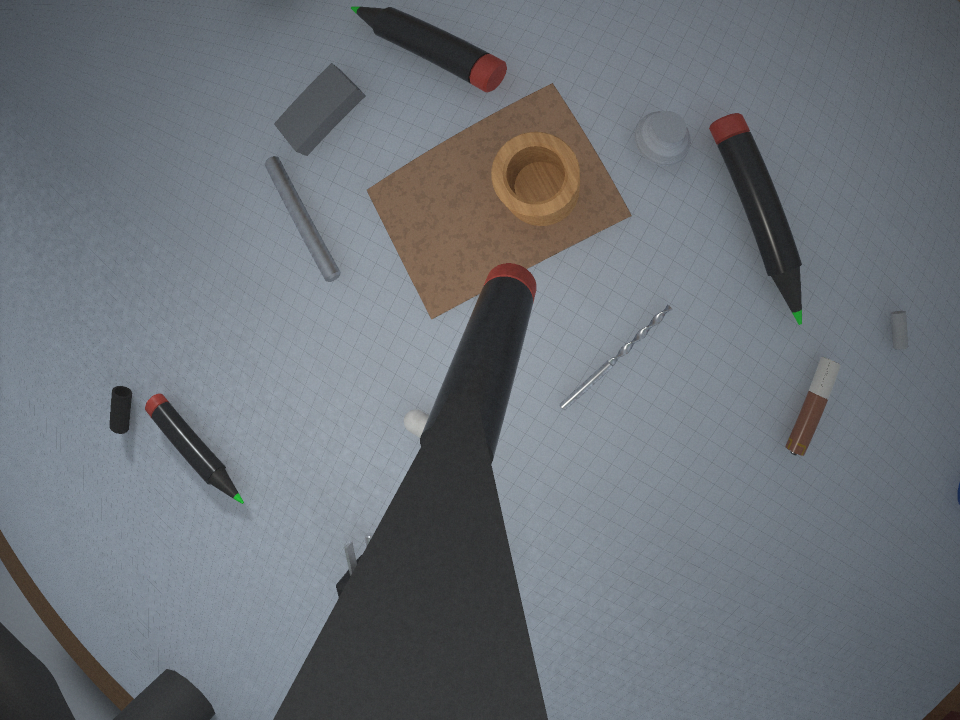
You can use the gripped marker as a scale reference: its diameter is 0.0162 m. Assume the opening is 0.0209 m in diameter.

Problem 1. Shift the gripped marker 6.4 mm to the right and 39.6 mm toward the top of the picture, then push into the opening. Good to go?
Not yet. Tilt the gripped marker's tail end 3.2° to the right and 31.6° toward the top of the picture, pivoting on its bottom. Then make that move, and push it straight in.
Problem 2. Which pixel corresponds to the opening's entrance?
(535, 172)
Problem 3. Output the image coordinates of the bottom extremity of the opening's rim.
(535, 201)
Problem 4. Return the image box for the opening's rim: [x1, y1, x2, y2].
[506, 145, 564, 201]
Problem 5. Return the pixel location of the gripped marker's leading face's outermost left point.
(490, 282)
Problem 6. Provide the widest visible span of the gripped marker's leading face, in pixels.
44 px
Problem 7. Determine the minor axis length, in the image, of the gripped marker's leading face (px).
37 px
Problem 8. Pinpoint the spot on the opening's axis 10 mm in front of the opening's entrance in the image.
(532, 165)
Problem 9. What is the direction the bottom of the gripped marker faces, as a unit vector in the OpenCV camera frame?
[0.23, -0.64, 0.73]
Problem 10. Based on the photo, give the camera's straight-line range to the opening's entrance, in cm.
16.3 cm
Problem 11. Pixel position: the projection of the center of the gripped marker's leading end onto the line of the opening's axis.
(531, 162)
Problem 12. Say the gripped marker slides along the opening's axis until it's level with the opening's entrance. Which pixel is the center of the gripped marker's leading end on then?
(517, 283)
